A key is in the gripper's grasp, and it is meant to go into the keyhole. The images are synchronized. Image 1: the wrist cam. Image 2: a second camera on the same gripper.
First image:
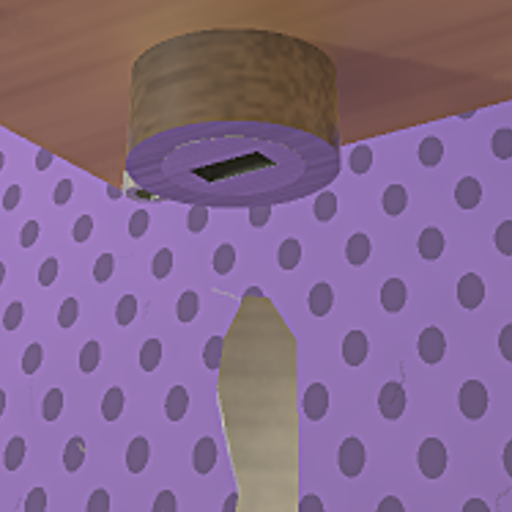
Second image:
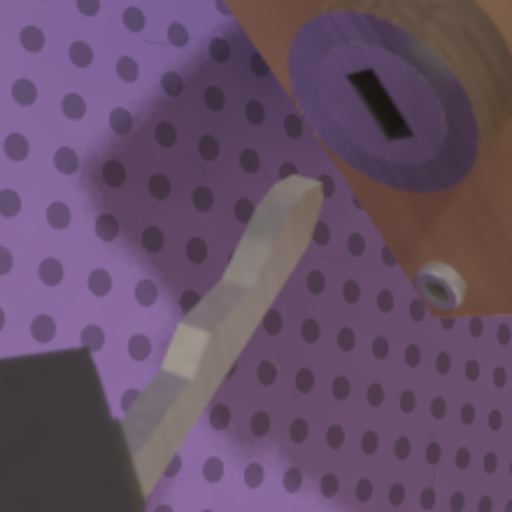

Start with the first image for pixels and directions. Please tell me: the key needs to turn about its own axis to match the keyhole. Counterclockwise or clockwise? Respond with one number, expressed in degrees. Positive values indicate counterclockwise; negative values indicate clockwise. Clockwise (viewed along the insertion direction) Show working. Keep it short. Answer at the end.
Across its leading end, its midline runs from (244, 304) to (268, 304)
Matched to the keyhole, that would run from (246, 307) to (266, 301)
So it's rolled about 33° clockwise
Answer: 33
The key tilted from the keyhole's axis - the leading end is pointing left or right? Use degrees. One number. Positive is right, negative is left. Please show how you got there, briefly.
Leading end at (256, 304)
10 mm back along its center line: (254, 455)
If it were straight, that would be at (257, 462)
The difference has a component of 2.8 px left
At about 13.54 px/mm, that's 2.8 / 13.54 = 0.2 mm
Its back end leans asin(0.2 / 10) = 1° that way, so its leading end points right
Answer: 1
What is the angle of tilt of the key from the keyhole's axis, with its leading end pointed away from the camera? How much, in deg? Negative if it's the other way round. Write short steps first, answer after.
Leading end at (256, 304)
10 mm back along its center line: (254, 455)
If it were straight, that would be at (257, 462)
The difference has a component of 4.7 px closer to the camera
At about 3.43 px/mm, that's 4.7 / 3.43 = 1.4 mm
Its back end leans asin(1.4 / 10) = 8° that way, so its leading end points farther from the camera
Answer: 8
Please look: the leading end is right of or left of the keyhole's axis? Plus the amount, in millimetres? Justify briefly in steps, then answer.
Leading end at (256, 304), keyhole at (233, 166)
Gap along the axis ≈ 9.7 mm
Pushed straight in, it lands at (255, 172)
Its miss has a component of 22.0 px right
Scale that way ≈ 11.62 px/mm
Offset = 22.0 / 11.62 = 1.9 mm
Answer: Right, 1.9 mm
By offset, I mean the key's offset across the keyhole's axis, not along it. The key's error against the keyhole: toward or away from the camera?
Away
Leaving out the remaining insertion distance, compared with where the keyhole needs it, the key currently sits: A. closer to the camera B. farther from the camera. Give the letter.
B
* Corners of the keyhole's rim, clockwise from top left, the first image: (188, 169), (257, 150), (278, 163), (210, 182)
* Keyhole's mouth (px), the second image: (380, 105)
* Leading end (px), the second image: (308, 187)
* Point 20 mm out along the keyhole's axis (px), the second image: (247, 257)
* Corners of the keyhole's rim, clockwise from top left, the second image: (345, 74), (372, 67), (415, 136), (388, 141)
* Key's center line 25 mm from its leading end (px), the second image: (157, 415)
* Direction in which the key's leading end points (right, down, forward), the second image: [0.52, -0.73, 0.43]
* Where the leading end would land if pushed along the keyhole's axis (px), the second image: (368, 117)
